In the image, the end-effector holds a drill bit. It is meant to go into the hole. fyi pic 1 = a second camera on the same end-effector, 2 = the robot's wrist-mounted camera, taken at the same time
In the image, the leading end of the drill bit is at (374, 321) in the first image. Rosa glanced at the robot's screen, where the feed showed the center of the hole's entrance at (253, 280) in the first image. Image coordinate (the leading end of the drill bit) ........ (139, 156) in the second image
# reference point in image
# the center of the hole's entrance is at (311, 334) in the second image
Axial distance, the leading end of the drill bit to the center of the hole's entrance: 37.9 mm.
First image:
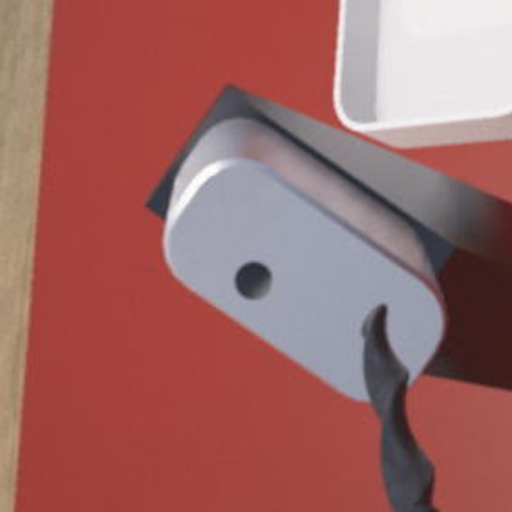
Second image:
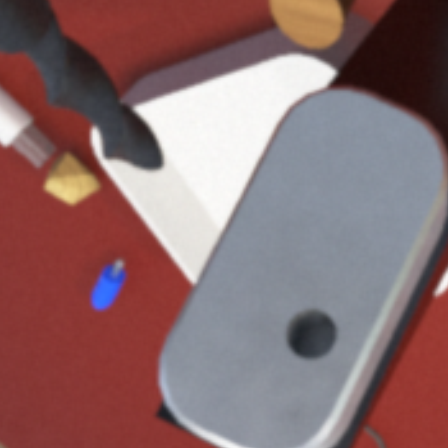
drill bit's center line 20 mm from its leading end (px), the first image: (394, 409)
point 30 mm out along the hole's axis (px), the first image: (252, 378)
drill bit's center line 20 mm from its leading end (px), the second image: (88, 99)
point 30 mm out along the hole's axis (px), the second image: (286, 304)
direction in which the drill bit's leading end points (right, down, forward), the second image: [0.01, 0.14, 0.99]
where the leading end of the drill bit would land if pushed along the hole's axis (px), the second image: (203, 226)
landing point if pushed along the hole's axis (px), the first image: (349, 210)
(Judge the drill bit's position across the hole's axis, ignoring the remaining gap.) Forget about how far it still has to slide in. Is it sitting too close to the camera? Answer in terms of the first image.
Yes
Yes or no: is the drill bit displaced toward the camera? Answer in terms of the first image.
Yes
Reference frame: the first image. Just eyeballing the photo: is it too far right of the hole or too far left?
It's too far right.
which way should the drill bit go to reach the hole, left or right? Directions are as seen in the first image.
left
